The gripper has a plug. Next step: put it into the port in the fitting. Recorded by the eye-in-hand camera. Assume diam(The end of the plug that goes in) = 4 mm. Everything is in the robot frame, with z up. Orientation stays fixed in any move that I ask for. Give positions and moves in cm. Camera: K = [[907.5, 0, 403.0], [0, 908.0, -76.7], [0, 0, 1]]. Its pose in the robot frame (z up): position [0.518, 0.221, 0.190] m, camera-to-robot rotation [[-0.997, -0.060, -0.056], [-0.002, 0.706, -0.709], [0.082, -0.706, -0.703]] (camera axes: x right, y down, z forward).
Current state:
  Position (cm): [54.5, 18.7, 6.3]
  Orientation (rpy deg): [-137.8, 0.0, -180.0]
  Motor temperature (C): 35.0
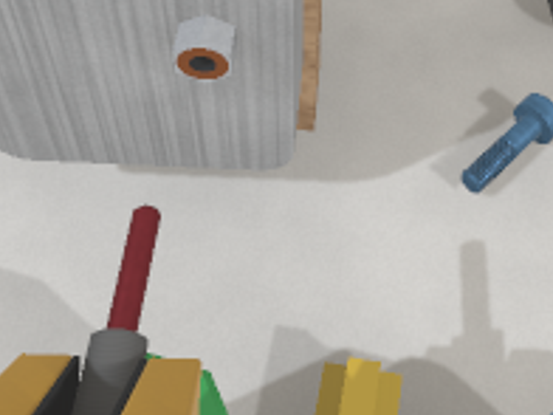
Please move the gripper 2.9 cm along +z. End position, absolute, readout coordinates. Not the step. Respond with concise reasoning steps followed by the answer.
Now at [54.5, 18.7, 6.3]
Move by [0.0, 0.0, 2.9]
x: 54.5 + 0.0 = 54.5
y: 18.7 + 0.0 = 18.7
z: 6.3 + 2.9 = 9.2
So: [54.5, 18.7, 9.2]
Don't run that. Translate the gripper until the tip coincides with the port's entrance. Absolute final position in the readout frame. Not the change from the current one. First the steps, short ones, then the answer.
Now at [54.5, 18.7, 6.3]
Move by [-0.3, -2.7, -0.2]
x: 54.5 - 0.3 = 54.2
y: 18.7 - 2.7 = 16.0
z: 6.3 - 0.2 = 6.1
So: [54.2, 16.0, 6.1]
